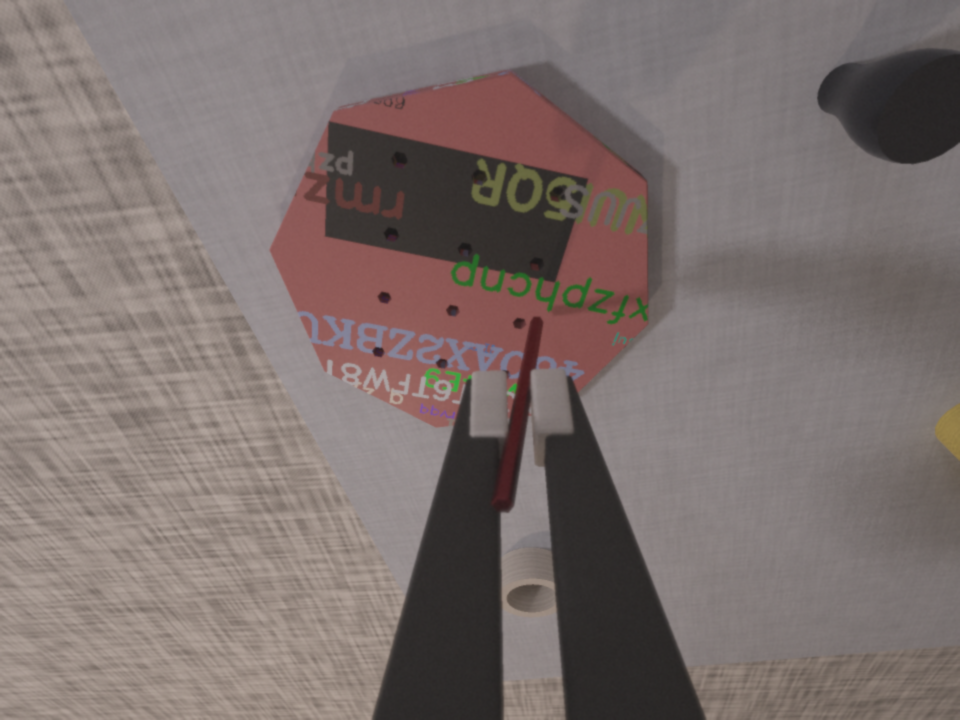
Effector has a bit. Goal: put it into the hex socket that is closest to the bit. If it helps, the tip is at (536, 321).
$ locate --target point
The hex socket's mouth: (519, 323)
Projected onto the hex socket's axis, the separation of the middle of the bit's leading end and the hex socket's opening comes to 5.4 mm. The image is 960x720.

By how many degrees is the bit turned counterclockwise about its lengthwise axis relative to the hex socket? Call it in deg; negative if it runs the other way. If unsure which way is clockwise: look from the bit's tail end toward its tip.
15

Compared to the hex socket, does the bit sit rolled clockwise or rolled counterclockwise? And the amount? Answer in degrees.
15° counterclockwise

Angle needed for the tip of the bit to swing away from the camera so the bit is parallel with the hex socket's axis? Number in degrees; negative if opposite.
-7

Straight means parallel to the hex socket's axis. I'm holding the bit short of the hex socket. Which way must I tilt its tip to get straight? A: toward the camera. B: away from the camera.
A

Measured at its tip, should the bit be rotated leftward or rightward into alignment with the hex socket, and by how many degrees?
Leftward, 8°

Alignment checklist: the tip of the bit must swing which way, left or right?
left
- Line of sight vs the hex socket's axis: 31°

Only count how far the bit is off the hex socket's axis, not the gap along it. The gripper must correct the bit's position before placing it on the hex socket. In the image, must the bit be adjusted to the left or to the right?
To the left

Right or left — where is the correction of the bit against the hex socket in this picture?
Left
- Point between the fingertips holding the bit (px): (518, 388)
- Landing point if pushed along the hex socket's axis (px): (535, 312)

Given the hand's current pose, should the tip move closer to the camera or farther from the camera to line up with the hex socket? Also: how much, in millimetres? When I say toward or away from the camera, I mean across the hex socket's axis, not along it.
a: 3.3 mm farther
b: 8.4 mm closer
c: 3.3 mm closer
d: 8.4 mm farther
a
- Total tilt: 10°
